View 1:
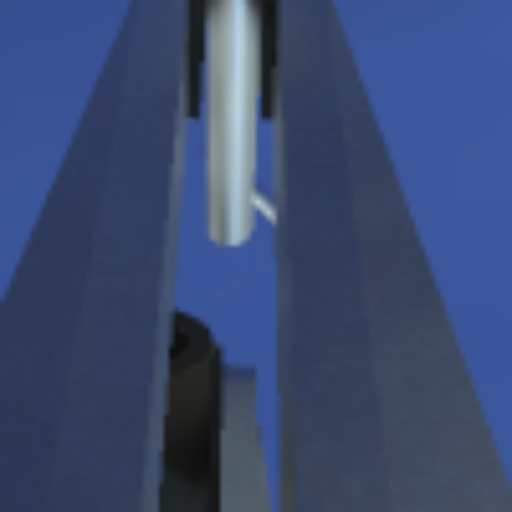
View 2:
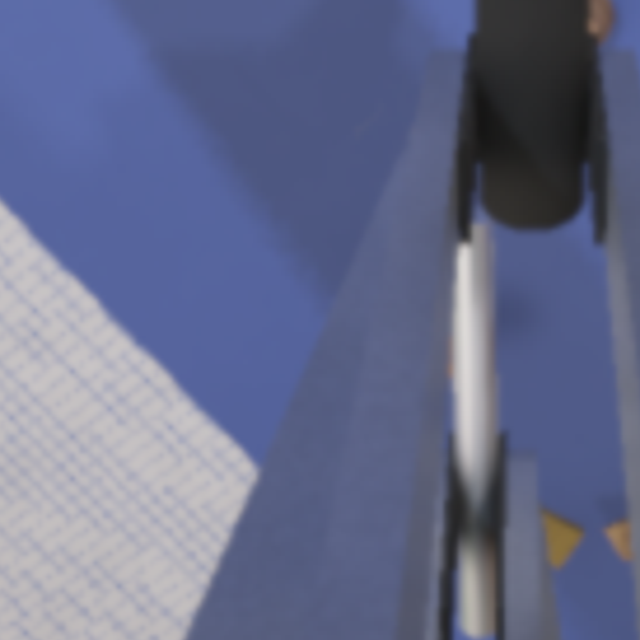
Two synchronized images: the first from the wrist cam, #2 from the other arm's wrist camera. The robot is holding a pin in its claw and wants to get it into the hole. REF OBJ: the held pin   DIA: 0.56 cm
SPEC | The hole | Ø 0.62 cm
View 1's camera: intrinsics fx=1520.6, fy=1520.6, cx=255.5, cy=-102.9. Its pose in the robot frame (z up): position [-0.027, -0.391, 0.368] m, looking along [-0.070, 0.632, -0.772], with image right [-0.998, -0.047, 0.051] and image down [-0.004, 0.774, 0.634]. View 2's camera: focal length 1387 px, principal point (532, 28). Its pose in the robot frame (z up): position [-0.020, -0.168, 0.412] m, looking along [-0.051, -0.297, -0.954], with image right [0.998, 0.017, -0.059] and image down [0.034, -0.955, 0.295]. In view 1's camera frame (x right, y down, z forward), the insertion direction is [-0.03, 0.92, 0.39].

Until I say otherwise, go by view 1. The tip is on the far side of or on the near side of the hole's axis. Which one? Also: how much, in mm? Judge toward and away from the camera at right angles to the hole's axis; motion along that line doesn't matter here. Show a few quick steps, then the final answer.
View 1: tip at (229, 226), hole at (160, 340)
View 2: tip at (471, 215), hole at (532, 198)
Let g be the gap along the axis, d the offset away from view 1's camera, and s the offset to the right in view 1
s ≈ 8.0 mm
In view 1 it looks 13.1 mm out along the axis: 0.78 g + 0.63 d - 0.02 s = 13.1
In view 2 it looks 2.2 mm out along the axis: 0.76 g - 0.65 d - 0.02 s = 2.2
Solving: g = 10.3 mm, d = 8.4 mm
Final answer: 8.4 mm to the far side

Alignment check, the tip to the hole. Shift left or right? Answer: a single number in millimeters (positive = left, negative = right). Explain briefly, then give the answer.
Tip at (229, 226), hole at (160, 340)
Gap along the axis ≈ 10.3 mm
Pushed straight in, it lands at (227, 296)
Its miss has a component of 65.9 px right
Scale that way ≈ 8.27 px/mm
Offset = 65.9 / 8.27 = 8.0 mm
Final answer: +8.0

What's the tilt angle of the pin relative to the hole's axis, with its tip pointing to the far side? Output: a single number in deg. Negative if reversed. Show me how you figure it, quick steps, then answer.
If it were straight, the pin would be seen about 55° from end-on
It's seen about 39° from end-on
Its back end leans 55 - 39 = 16° to the near side, so its tip points to the far side
Final answer: +16
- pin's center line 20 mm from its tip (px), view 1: (231, 113)
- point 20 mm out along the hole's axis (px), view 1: (162, 197)
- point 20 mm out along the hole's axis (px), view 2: (532, 319)
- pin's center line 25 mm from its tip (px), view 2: (475, 388)
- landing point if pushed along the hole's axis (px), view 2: (469, 152)

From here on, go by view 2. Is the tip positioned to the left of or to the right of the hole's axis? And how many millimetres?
7.5 mm left

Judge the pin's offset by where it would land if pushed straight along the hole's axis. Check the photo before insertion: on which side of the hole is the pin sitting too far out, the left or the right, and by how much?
The left, 7.5 mm
